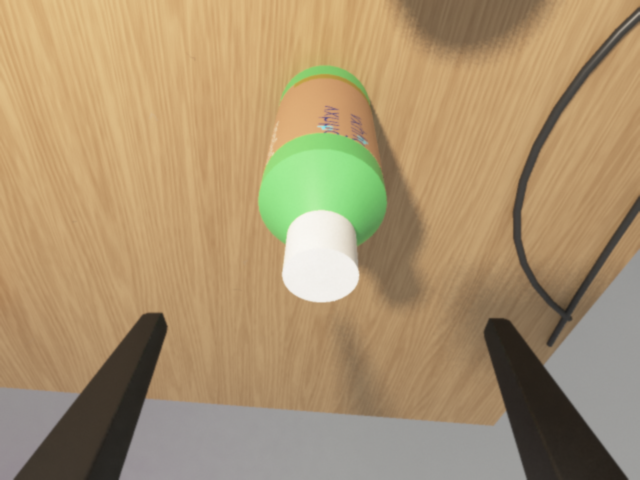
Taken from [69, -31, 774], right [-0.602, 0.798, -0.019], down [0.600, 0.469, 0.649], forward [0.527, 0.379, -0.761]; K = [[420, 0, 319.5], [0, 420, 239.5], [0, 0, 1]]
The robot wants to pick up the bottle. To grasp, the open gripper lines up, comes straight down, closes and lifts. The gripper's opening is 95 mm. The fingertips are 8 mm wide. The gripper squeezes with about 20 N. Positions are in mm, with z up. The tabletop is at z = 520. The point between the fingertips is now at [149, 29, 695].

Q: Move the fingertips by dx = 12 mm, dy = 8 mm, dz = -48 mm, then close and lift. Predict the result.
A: It's held firmly, and lifts cleanly.

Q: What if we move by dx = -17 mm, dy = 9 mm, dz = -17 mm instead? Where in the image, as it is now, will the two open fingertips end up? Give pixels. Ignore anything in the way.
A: [228, 261] and [531, 265]

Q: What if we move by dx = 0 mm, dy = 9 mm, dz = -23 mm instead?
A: [209, 278] and [484, 282]
